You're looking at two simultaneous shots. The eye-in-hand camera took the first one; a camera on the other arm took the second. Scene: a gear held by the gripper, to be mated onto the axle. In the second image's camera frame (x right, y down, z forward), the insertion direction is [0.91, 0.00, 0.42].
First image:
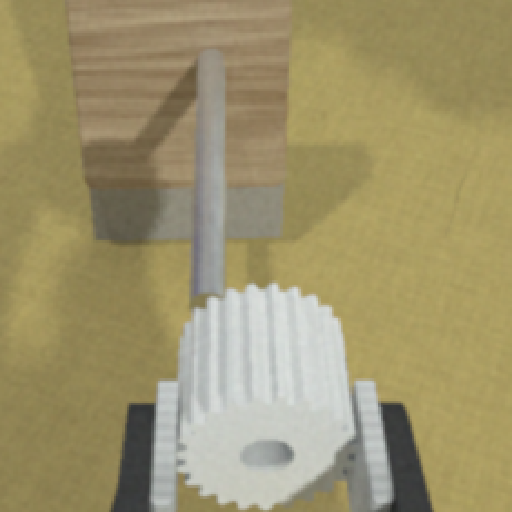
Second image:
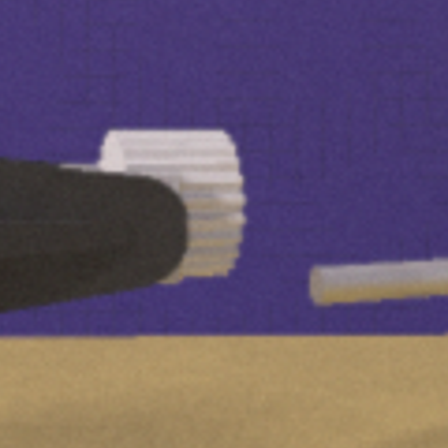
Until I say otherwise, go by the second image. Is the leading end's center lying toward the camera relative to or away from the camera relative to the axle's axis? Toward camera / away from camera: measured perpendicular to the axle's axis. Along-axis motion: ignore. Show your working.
The second image: leading end at [220, 202], axle at [316, 285]
The first image: leading end at [261, 341], axle at [207, 305]
Let g be the gap along the axis, d the offset away from the second image's camera, and s the offset downward in the second image
s ≈ -13.0 mm
In the second image it looks 12.9 mm out along the axis: 0.92 g + 0.39 d + 0.02 s = 12.9
In the first image it looks 6.8 mm across the axis (right is positive): -0.99 d + 0.12 s = 6.8
Solving: g = 17.9 mm, d = -8.4 mm
So: Toward
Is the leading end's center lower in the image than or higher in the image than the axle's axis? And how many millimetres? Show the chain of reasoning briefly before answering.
Leading end at [220, 202], axle at [316, 285]
Gap along the axis ≈ 17.8 mm
Pushed straight on, it lands at [334, 199]
Its miss has a component of 85.9 px up in the image
Scale that way ≈ 6.59 px/mm
Offset = 85.9 / 6.59 = 13.0 mm
So: Higher, 13.0 mm
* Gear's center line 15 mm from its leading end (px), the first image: [267, 453]
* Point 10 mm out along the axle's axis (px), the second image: [255, 290]
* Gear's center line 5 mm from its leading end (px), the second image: [186, 203]
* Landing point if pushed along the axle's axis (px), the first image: [256, 237]
